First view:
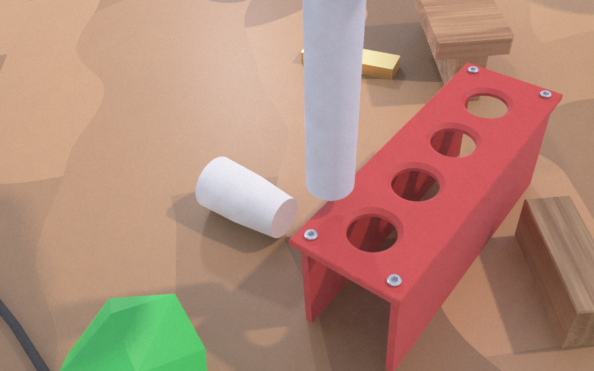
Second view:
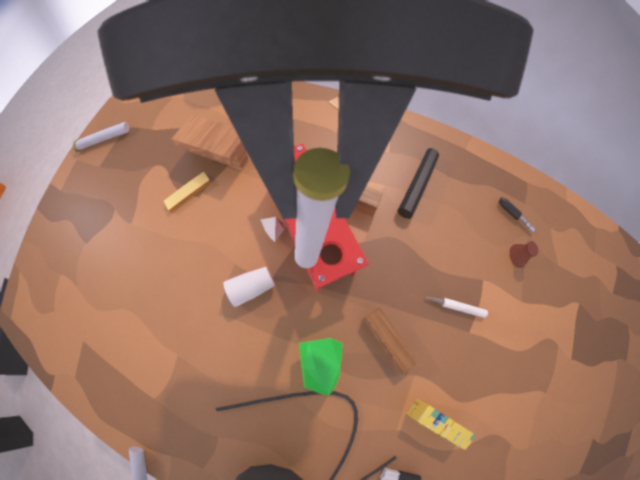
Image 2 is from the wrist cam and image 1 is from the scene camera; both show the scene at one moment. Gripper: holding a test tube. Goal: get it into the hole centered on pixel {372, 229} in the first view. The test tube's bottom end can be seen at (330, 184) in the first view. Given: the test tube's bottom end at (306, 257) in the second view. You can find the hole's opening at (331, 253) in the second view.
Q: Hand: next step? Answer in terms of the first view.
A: Tilt the test tube's rear end 2° left and 3° away from the camera, pivoting on its tip. Move the test tube 14.6 mm right and 13.8 mm toward the camera. Then push it straight in.
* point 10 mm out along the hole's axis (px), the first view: (373, 209)
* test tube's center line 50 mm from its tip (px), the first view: (332, 68)
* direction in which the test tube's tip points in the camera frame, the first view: [0.02, 0.68, 0.73]
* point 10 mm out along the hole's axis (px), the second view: (332, 249)
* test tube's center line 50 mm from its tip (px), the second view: (310, 233)
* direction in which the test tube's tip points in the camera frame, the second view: [-0.10, 0.34, 0.94]
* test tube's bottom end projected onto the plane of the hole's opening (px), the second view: (306, 260)
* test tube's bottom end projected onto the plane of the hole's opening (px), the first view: (330, 200)
